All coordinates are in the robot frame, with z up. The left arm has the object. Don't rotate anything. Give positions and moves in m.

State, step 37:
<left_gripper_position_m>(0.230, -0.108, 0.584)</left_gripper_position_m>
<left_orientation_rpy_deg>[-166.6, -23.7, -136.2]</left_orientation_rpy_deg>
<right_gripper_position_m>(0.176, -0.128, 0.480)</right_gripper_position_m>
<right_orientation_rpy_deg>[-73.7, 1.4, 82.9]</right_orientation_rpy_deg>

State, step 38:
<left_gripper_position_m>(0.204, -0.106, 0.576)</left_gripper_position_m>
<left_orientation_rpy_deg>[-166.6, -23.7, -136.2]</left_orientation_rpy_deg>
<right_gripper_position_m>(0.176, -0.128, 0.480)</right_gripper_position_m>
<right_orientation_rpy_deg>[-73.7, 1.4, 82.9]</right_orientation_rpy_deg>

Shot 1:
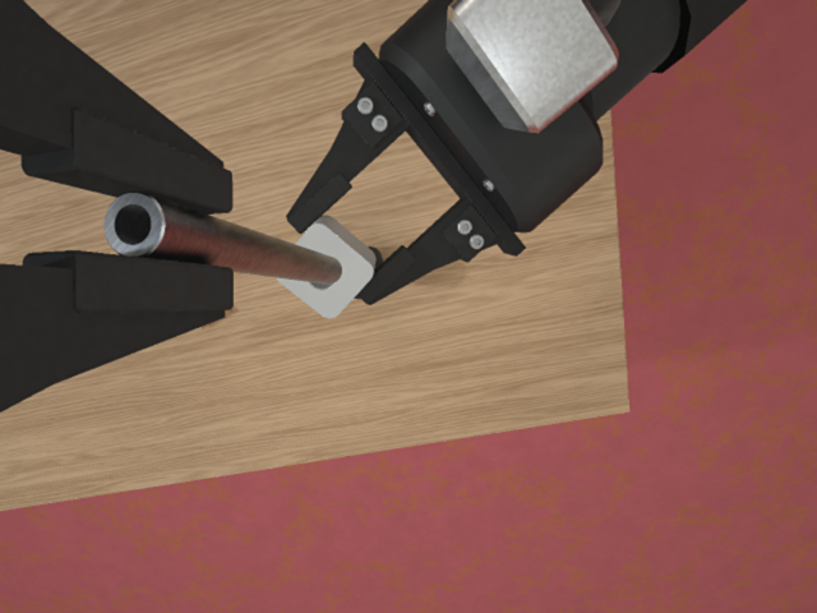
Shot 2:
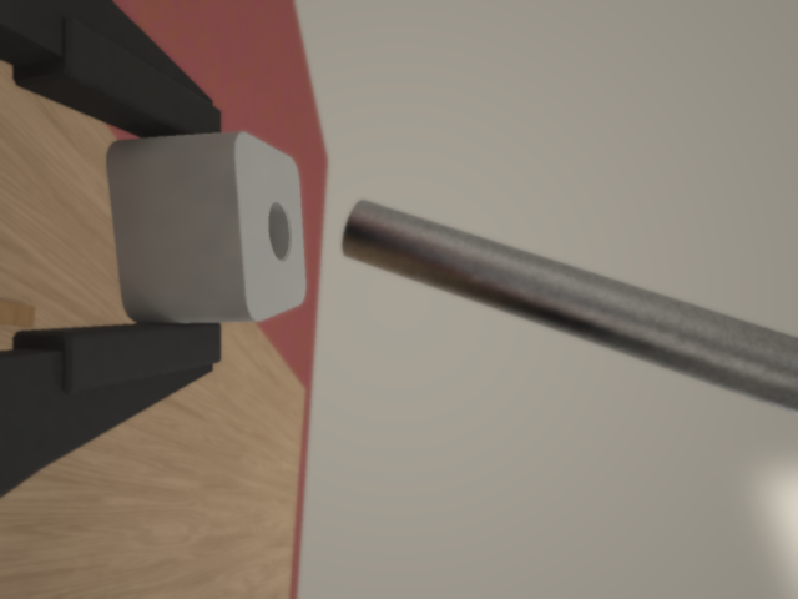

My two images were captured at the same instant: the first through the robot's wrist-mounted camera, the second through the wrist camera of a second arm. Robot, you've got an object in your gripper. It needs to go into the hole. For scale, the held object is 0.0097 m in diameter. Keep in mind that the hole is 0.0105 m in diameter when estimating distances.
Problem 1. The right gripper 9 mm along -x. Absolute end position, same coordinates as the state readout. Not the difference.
(0.167, -0.128, 0.480)
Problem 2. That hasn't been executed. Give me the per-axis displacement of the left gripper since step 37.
(-0.026, 0.002, -0.008)
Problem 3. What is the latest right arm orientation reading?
[-73.7, 1.4, 82.9]
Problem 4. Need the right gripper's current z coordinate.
0.480
